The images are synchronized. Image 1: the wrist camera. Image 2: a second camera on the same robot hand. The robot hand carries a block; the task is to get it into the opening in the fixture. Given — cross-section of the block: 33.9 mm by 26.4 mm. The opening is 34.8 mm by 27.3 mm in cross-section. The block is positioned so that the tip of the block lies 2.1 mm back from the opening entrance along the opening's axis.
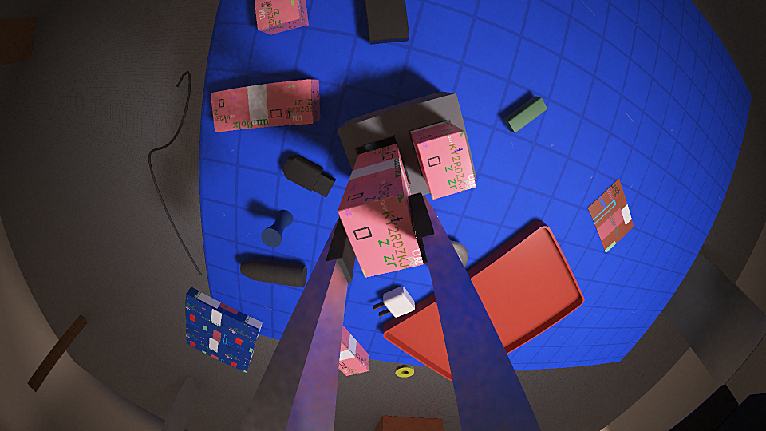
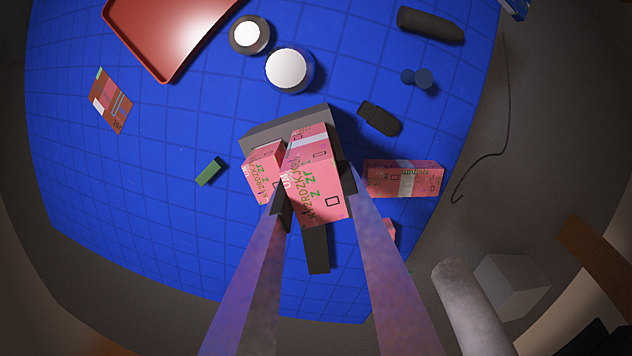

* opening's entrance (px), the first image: (383,166)
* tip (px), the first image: (384,172)
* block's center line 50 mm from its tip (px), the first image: (383,201)
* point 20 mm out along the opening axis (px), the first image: (382,175)
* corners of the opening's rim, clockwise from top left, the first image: (355,148), (394,136), (409,183), (372,194)
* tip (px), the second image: (314,145)
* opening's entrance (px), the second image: (315,148)
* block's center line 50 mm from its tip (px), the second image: (315,167)
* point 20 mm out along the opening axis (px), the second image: (316,156)
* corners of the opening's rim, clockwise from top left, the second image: (293,134), (325,124), (337,162), (307,171)
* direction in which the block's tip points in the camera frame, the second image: [-0.02, -0.41, 0.91]
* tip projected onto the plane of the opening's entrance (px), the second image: (314,144)
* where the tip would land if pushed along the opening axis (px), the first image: (384,171)
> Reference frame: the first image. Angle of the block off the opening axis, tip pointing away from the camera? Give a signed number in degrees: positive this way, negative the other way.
-1
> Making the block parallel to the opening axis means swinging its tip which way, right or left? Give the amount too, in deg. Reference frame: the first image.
left, 1°
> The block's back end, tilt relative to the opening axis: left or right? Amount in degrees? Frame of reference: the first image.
left, 1°
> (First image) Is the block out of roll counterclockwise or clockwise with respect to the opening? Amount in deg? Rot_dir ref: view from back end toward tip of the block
clockwise, 2°
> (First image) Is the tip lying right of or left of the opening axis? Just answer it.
right
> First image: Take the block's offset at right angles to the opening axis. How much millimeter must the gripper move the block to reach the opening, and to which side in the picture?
1.4 mm to the left
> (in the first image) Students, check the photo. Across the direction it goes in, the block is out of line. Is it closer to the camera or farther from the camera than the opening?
Farther
